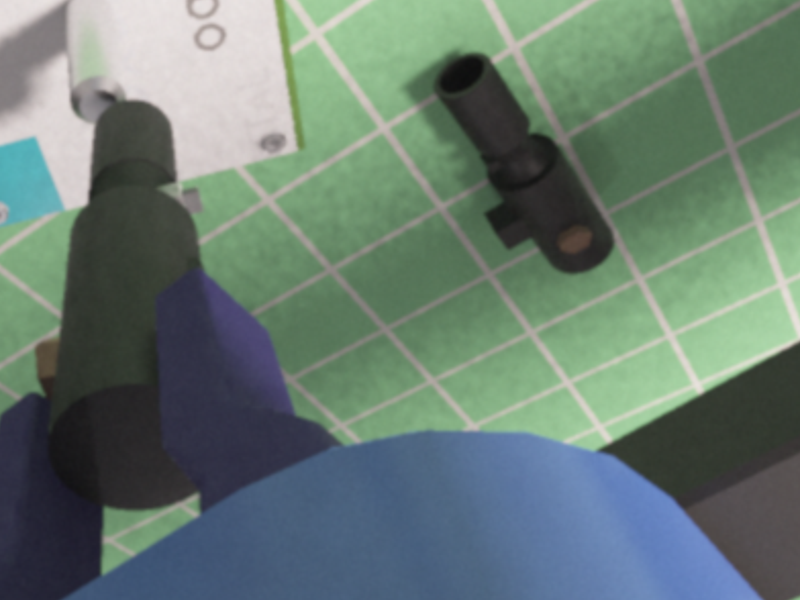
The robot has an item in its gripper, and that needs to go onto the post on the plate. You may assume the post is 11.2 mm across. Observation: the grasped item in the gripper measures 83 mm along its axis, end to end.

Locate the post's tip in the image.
(99, 105)

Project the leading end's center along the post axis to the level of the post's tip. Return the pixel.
(129, 114)

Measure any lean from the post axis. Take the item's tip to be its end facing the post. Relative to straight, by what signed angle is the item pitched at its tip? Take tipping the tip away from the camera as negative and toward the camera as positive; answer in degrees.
-10°

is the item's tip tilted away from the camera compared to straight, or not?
yes

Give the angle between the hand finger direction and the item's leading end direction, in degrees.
0°

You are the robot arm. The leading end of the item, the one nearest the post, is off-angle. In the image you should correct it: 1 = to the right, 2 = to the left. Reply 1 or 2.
2

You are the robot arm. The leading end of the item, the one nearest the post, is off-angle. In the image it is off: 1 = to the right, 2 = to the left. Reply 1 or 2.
1

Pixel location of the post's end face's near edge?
(96, 89)

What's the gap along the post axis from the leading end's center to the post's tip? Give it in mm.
7 mm

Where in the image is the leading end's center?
(133, 136)

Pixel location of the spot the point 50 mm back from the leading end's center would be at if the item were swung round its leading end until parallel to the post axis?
(162, 330)

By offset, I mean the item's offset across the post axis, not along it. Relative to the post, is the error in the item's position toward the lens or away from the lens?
Away from the lens

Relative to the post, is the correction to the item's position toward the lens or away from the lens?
Toward the lens

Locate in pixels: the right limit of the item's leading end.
(173, 131)

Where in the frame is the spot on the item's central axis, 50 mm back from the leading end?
(134, 286)
